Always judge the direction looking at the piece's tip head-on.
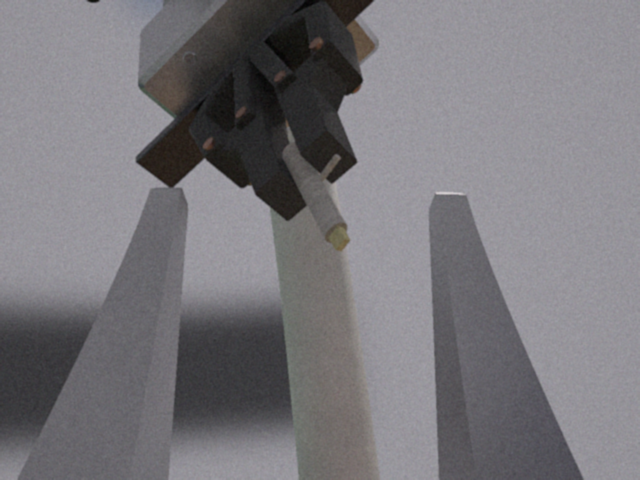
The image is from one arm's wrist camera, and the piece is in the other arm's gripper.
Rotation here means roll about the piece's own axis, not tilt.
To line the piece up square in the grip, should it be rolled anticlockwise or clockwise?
Clockwise
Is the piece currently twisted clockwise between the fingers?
No
